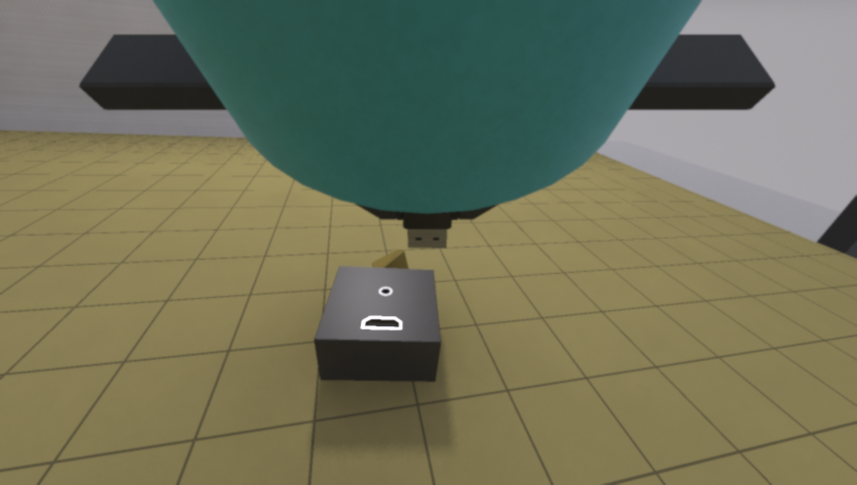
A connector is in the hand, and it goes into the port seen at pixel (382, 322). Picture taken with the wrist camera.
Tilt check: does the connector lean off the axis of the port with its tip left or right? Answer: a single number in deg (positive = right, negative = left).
5
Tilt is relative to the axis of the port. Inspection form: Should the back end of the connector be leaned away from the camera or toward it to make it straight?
The back end should be leaned 5° away from the camera.
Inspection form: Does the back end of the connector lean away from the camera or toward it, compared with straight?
The back end leans 5° toward the camera.
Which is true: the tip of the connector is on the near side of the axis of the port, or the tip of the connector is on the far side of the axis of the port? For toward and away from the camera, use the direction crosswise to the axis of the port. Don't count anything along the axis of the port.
far side
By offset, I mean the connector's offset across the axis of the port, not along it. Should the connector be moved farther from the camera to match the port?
No
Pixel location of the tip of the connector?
(427, 244)
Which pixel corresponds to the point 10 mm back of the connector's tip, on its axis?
(427, 221)
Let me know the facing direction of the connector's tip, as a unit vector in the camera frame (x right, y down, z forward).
[0.00, 0.80, 0.61]
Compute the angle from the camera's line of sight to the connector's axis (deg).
54°
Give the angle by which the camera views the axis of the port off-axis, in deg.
46°
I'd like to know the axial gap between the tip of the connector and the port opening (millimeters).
37.1 mm
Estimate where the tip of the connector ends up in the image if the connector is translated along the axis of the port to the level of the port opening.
(420, 318)
